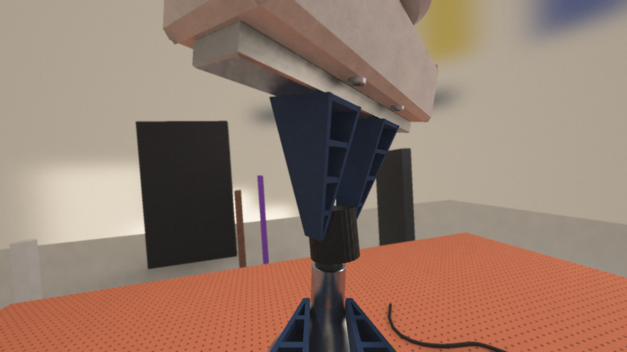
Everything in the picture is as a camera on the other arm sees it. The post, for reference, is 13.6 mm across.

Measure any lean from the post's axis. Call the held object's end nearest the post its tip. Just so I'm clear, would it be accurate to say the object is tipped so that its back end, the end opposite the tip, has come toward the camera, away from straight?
No
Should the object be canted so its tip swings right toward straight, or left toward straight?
Left
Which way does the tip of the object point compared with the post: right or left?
Right
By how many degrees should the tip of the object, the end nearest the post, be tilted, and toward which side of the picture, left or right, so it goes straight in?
7° to the left
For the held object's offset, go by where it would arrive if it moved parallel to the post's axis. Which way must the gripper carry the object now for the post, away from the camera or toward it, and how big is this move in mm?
Away from the camera, 2 mm.
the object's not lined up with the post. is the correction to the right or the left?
to the left
